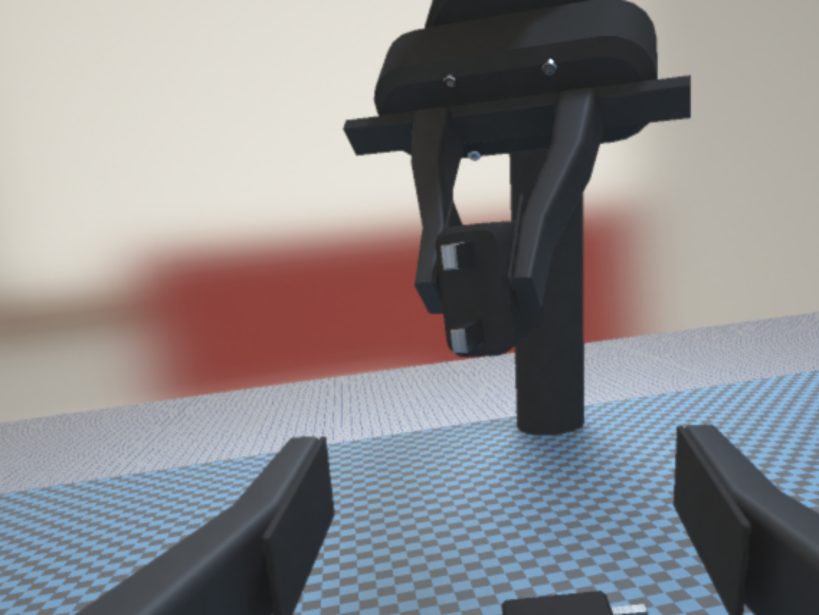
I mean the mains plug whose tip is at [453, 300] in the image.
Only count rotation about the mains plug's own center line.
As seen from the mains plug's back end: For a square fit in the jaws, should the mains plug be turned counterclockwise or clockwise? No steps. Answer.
counterclockwise
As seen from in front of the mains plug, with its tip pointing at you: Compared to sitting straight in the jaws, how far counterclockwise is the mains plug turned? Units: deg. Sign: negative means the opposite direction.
2
